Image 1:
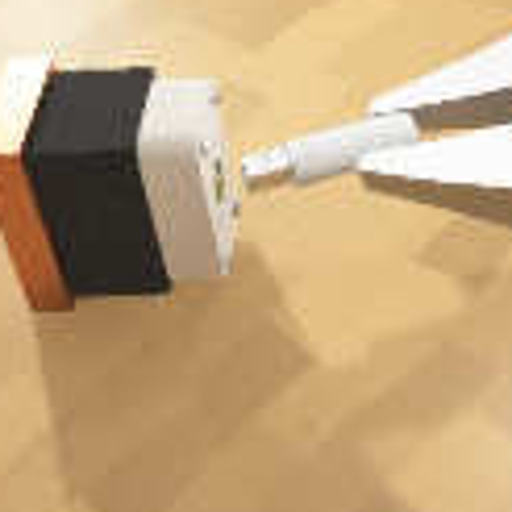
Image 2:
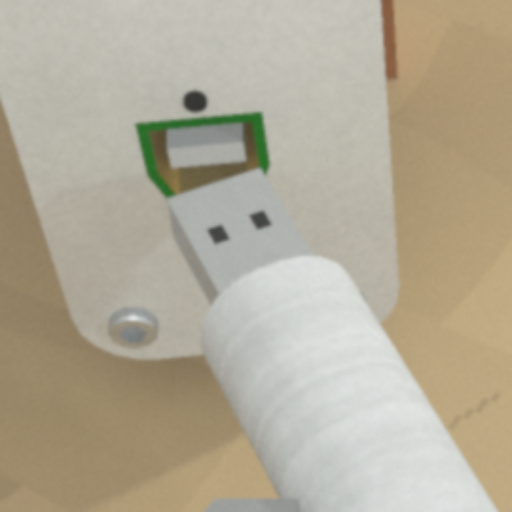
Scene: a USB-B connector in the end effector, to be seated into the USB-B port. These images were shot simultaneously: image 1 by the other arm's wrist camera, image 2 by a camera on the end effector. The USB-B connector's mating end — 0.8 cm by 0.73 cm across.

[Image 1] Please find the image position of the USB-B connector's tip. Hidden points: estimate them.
[245, 178]
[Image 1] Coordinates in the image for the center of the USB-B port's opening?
[219, 182]
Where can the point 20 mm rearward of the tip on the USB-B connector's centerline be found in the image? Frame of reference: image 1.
[317, 157]
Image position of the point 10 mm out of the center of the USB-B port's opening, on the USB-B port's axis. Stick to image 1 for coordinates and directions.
[257, 181]
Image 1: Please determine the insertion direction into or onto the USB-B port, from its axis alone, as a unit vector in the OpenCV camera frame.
[-1.00, 0.04, 0.04]
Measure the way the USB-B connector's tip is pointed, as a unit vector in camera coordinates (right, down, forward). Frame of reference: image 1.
[-0.94, 0.25, -0.24]
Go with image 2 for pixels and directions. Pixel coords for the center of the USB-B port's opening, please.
[207, 161]
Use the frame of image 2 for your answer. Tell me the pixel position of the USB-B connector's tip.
[217, 213]
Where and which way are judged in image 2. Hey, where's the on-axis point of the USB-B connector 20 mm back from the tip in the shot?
[316, 385]
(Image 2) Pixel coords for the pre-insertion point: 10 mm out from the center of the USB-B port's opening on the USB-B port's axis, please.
[208, 246]
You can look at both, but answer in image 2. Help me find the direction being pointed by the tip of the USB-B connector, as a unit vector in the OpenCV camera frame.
[-0.44, -0.72, 0.54]
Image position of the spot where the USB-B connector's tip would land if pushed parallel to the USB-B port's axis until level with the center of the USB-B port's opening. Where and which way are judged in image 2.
[215, 155]
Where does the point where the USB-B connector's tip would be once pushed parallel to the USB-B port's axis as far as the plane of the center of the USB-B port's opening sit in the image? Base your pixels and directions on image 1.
[219, 179]
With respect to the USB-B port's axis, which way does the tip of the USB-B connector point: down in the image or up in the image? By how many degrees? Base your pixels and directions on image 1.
14 degrees down
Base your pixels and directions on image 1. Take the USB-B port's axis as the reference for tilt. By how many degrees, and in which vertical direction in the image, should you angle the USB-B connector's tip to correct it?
14° up
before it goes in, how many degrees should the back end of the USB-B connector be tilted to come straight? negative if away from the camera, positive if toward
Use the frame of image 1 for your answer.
+16°
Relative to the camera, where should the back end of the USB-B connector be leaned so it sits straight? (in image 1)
Toward the camera
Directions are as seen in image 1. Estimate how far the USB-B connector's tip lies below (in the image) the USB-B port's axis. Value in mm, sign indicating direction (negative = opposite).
-1
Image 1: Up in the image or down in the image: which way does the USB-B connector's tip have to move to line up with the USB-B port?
Down
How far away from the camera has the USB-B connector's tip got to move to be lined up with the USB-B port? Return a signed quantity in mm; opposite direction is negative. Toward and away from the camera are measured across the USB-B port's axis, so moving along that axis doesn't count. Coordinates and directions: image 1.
0
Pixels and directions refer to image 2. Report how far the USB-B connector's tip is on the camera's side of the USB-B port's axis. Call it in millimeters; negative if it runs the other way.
1
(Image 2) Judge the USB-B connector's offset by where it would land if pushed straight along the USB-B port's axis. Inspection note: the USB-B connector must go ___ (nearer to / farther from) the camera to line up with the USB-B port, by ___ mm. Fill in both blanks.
Farther from, 1 mm
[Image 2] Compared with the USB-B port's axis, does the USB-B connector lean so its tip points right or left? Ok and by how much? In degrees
21 degrees left
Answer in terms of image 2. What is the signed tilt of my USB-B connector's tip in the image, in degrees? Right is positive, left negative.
-21°
